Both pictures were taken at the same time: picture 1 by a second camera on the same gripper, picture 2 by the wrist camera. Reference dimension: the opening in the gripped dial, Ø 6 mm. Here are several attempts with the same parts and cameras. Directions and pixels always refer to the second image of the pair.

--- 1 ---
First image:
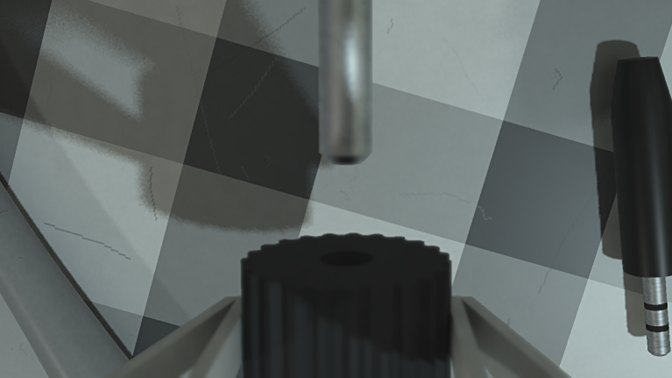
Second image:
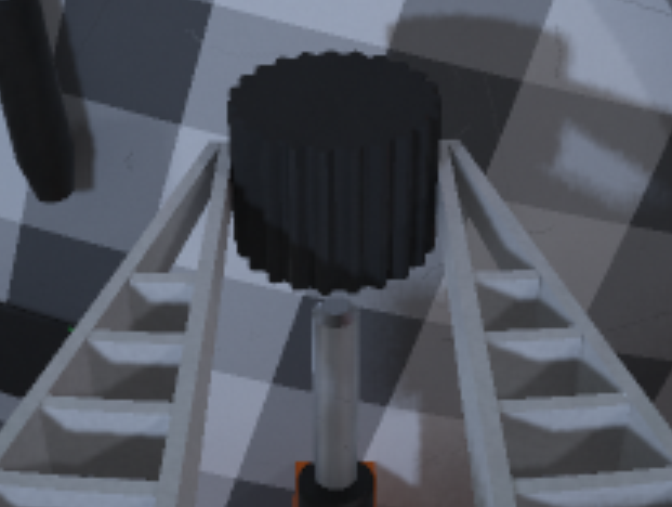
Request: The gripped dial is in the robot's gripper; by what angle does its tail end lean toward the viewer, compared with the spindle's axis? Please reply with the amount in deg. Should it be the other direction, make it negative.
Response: 0

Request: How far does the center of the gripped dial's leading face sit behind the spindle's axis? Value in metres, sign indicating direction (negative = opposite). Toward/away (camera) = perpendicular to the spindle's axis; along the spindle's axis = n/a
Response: 0.0000

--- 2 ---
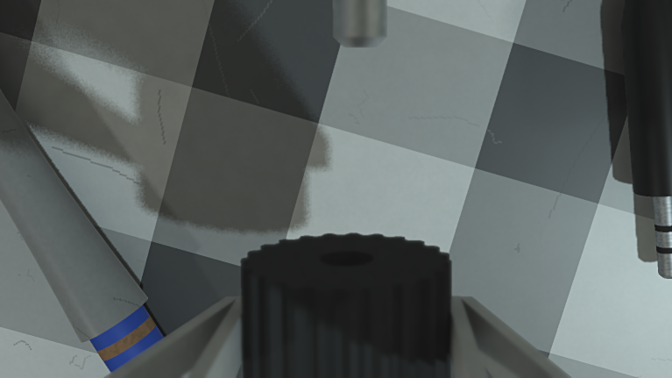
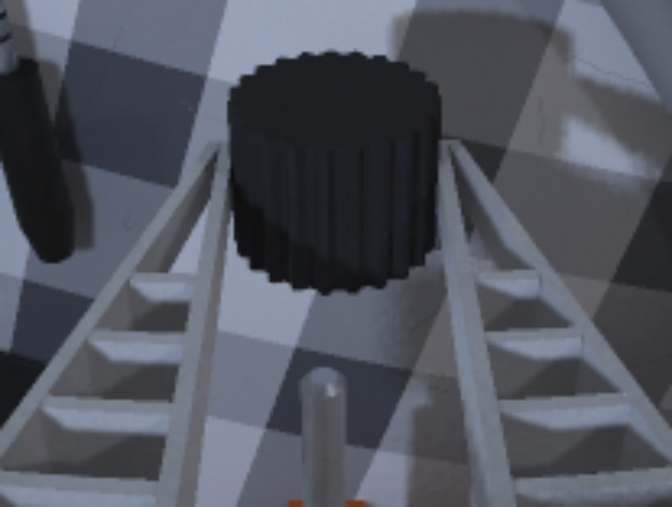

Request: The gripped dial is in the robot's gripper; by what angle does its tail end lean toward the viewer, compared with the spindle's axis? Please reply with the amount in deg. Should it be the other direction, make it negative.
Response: 0

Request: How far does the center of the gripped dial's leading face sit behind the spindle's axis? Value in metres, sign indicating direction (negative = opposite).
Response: -0.0009

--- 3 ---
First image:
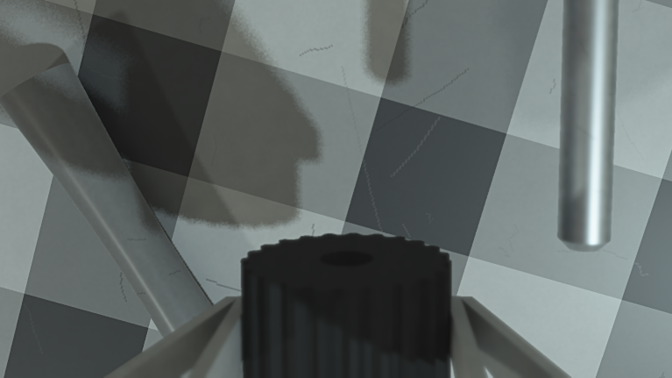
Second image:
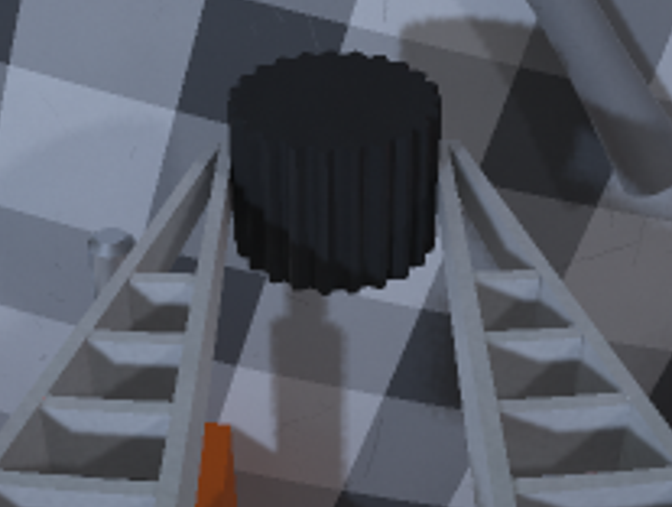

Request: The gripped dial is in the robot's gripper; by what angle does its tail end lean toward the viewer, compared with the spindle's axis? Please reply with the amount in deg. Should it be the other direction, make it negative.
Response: 0

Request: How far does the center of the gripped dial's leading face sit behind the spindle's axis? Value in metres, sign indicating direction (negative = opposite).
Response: -0.0035

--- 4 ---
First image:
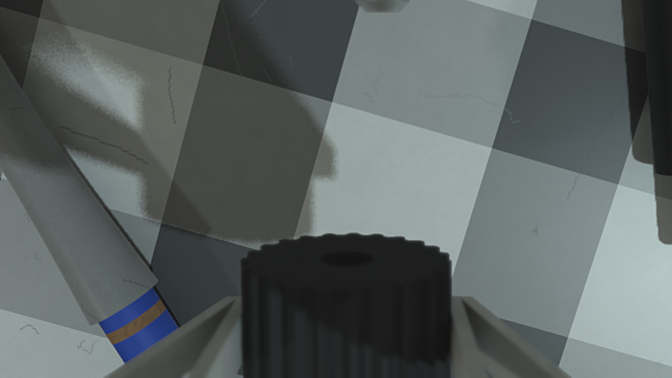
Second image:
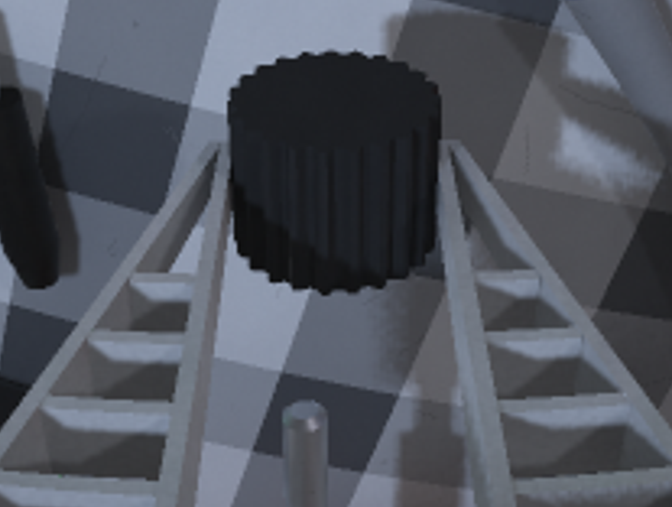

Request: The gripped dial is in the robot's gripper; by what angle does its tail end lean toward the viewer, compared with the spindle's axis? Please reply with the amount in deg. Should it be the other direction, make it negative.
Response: 0

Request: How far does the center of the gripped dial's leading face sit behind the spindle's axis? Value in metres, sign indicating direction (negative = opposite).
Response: +0.0015

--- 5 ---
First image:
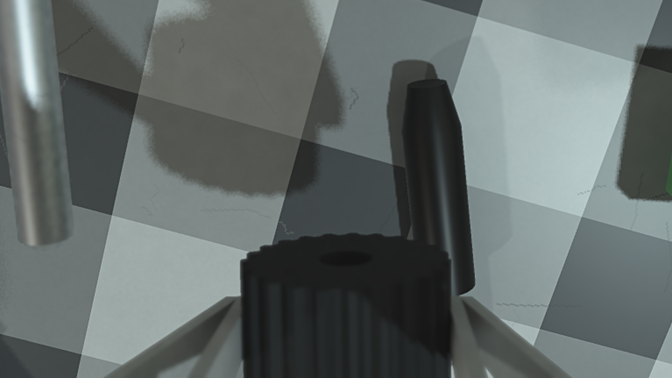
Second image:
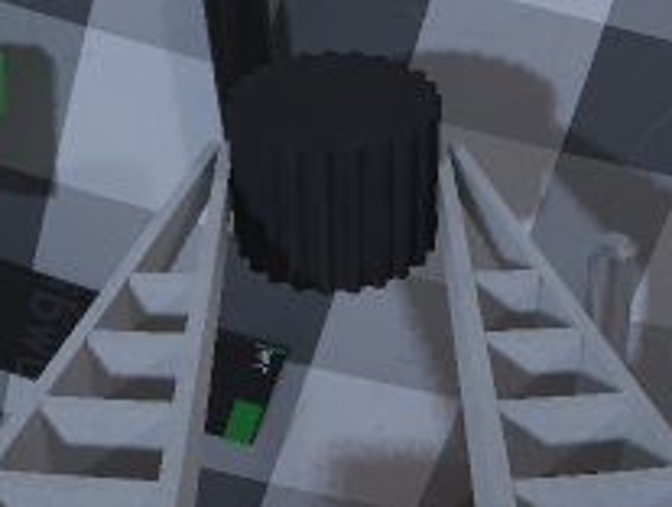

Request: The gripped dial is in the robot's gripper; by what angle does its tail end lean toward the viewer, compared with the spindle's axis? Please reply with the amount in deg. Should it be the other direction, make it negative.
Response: +8

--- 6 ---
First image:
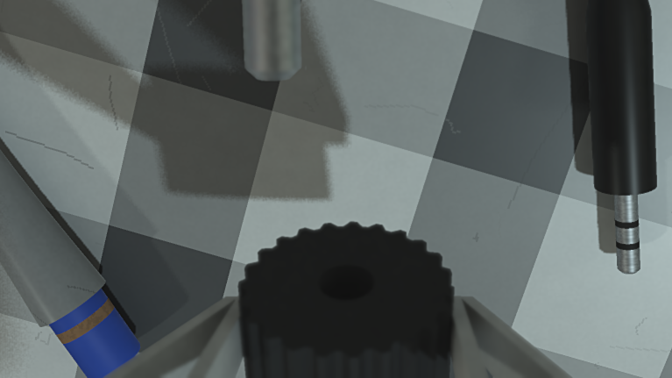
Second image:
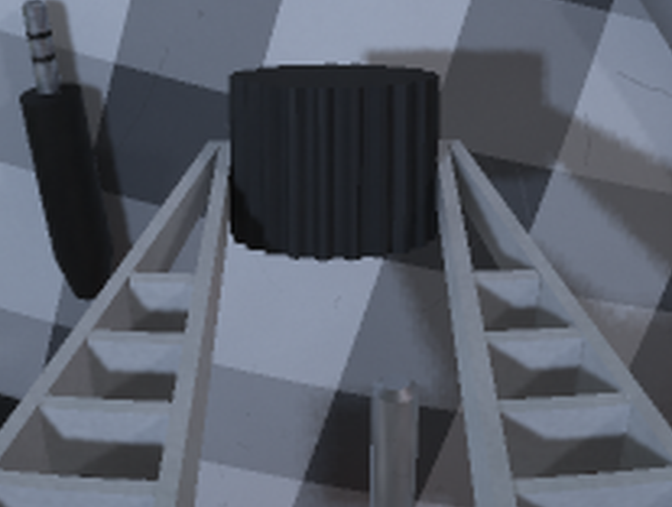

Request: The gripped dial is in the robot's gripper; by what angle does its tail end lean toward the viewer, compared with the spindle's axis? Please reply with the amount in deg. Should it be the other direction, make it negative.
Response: -14

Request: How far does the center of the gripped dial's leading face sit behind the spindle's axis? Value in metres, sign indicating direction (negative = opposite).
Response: -0.0017
